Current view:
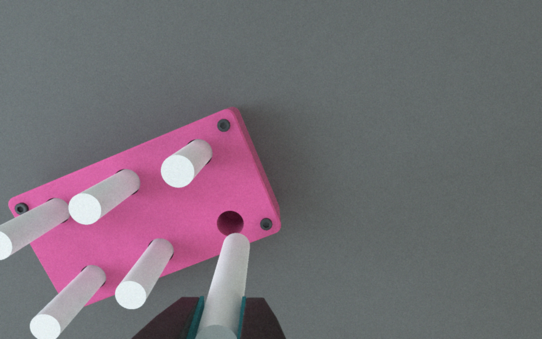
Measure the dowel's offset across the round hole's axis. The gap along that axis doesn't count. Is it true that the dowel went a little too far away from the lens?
Yes
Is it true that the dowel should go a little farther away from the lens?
No
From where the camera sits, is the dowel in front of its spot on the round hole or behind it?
behind
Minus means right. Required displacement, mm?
4.4 mm
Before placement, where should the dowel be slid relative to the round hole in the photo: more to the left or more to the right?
It should be slid more to the left.
